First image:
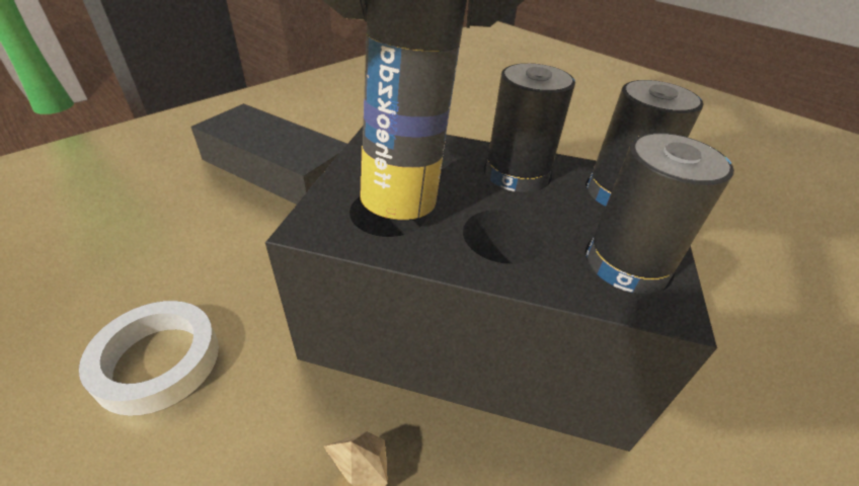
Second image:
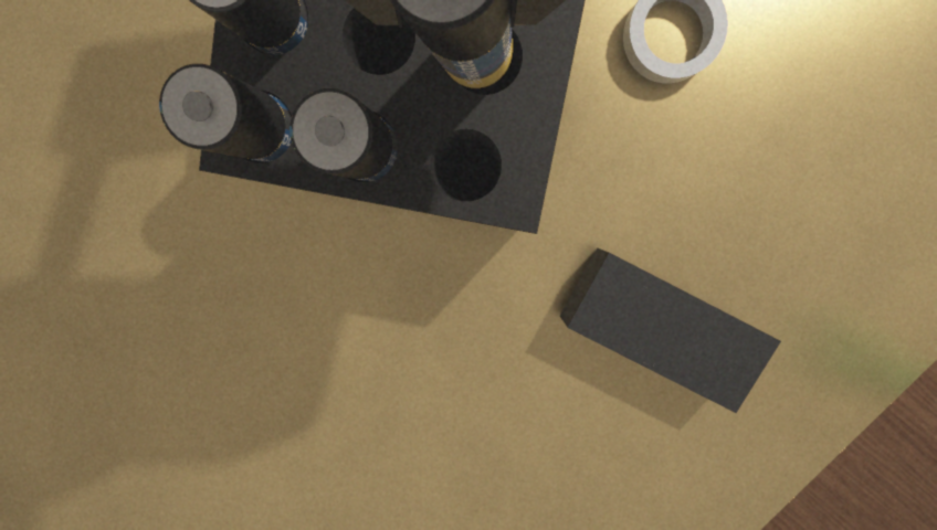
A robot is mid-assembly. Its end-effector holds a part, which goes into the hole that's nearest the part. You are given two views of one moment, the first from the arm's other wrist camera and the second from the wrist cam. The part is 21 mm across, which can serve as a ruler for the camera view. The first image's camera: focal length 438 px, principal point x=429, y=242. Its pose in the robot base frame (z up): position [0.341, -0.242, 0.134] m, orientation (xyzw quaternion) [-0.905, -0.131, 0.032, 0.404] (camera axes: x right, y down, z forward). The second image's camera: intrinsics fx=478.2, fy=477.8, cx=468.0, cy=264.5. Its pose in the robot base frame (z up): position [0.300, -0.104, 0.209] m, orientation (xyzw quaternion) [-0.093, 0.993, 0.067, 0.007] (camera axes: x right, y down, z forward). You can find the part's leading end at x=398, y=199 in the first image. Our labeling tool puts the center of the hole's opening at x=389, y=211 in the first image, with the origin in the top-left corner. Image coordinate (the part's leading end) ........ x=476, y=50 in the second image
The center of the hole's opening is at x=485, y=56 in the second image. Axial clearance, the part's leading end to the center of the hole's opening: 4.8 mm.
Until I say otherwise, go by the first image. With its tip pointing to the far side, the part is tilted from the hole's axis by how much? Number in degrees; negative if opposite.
-5
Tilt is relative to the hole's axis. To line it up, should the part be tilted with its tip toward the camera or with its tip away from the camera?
Tilt it 5° with its tip away from the camera.
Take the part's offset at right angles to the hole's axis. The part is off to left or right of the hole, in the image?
Right
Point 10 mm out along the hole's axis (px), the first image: x=388, y=182
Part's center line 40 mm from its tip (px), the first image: x=412, y=48
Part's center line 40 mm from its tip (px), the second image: x=462, y=11
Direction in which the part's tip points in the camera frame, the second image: [0.09, -0.22, 0.97]
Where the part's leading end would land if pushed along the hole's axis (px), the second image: x=476, y=55
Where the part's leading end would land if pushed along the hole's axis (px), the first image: x=398, y=212
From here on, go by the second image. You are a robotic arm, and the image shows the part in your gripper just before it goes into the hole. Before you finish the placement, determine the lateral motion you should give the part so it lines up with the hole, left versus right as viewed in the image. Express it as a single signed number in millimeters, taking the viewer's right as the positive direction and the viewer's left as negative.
+2.8 mm
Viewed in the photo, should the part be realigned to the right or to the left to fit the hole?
Right
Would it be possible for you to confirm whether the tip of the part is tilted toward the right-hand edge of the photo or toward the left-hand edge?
It is tilted toward the right-hand edge.
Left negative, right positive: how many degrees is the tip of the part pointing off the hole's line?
4°
